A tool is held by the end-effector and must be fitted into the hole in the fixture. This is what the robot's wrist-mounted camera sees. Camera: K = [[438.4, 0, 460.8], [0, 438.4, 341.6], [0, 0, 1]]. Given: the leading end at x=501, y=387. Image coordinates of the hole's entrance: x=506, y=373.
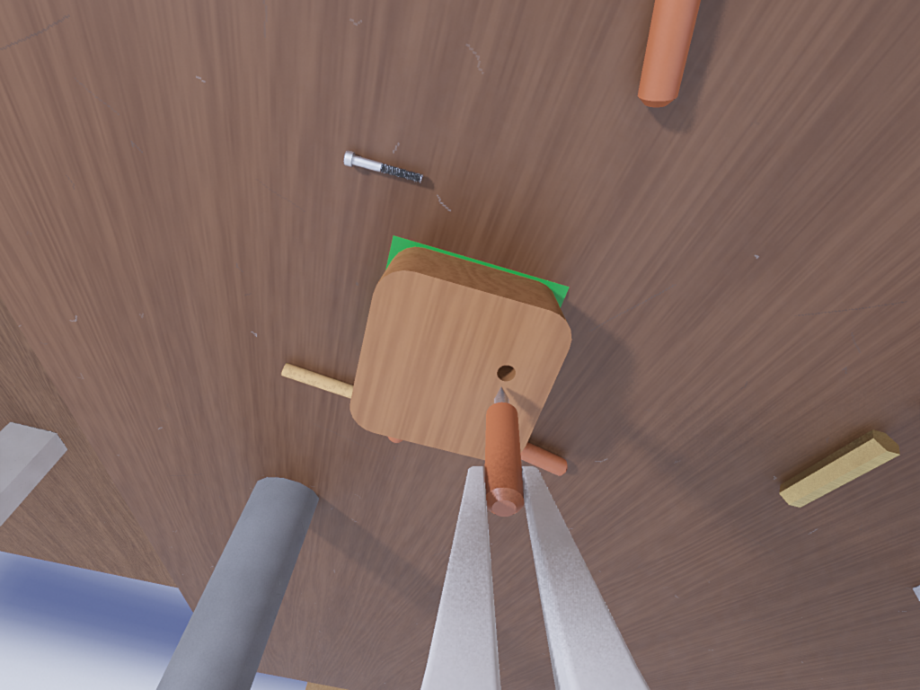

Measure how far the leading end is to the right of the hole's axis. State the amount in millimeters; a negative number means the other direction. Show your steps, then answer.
Leading end at x=501, y=387, hole at x=506, y=373
Gap along the axis ≈ 2.4 mm
Pushed straight in, it lands at x=501, y=384
Its miss has a component of 6.4 px to the left
Scale that way ≈ 2.92 px/mm
Offset = 6.4 / 2.92 = 2.2 mm
Answer: -2.2
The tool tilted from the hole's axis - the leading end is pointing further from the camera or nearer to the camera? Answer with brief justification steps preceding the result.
Leading end at x=501, y=387
50 mm back along its center line: x=504, y=507
If it were straight, that would be at x=512, y=498
The difference has a component of 8.2 px further from the camera
At about 3.07 px/mm, that's 8.2 / 3.07 = 2.7 mm
Its tail end leans asin(2.7 / 50) = 3° that way, so its leading end points nearer to the camera
Answer: nearer
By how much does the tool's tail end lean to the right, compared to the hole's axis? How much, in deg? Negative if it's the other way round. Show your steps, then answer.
Leading end at x=501, y=387
50 mm back along its center line: x=504, y=507
If it were straight, that would be at x=512, y=498
The difference has a component of 9.7 px to the left
At about 4.16 px/mm, that's 9.7 / 4.16 = 2.3 mm
Its tail end leans asin(2.3 / 50) = 3° that way, so its leading end points to the right
Answer: -3
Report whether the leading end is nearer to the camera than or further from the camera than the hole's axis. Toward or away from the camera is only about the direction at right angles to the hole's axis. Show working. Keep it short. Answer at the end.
Leading end at x=501, y=387, hole at x=506, y=373
Gap along the axis ≈ 2.4 mm
Pushed straight in, it lands at x=501, y=384
Its miss has a component of 10.1 px further from the camera
Scale that way ≈ 2.5 px/mm
Offset = 10.1 / 2.5 = 4.0 mm
Answer: further
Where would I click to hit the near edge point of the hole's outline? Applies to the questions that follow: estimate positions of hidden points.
x=505, y=365
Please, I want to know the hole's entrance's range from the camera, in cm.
15.1 cm
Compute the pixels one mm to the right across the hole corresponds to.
2.9
